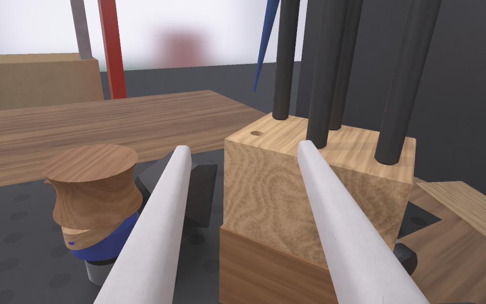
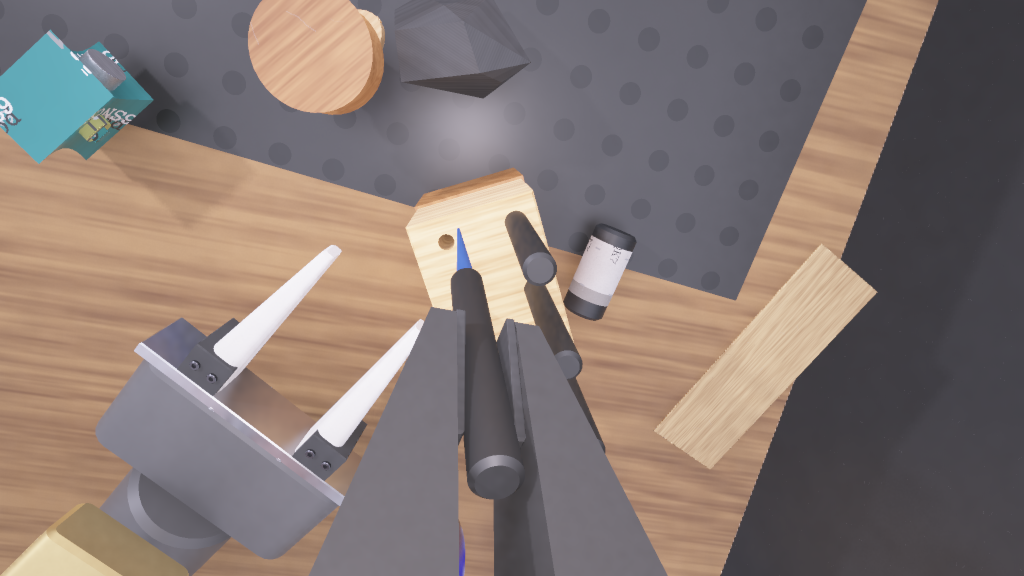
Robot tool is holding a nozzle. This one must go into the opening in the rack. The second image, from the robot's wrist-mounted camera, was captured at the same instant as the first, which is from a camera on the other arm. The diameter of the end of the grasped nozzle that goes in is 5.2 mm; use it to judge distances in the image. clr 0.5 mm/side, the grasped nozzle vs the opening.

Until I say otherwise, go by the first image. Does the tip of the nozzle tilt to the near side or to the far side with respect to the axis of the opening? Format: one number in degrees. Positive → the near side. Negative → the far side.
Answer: -3

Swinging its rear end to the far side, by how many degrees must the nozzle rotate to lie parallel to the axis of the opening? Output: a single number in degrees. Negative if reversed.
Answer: 3

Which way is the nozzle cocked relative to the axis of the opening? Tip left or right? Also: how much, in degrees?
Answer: left, 9 degrees

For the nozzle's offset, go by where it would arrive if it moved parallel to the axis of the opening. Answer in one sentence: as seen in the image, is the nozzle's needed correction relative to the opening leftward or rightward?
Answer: Its needed correction is rightward.

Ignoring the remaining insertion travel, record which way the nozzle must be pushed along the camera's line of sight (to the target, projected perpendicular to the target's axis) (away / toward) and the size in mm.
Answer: Toward, 9.0 mm

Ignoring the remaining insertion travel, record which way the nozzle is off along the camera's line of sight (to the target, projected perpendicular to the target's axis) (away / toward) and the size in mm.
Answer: Away, 9.0 mm
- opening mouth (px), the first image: [257, 133]
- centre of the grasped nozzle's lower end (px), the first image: [253, 92]
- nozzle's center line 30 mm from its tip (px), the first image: [268, 22]
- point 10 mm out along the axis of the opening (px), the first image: [258, 111]
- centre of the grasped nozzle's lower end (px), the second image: [458, 229]
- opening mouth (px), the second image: [446, 242]
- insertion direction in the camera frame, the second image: [-0.07, -0.27, 0.96]
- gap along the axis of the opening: 16.7 mm
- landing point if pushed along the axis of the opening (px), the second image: [459, 221]
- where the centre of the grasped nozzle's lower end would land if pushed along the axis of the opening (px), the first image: [252, 126]

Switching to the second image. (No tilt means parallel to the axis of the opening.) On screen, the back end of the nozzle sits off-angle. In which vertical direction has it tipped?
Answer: Down
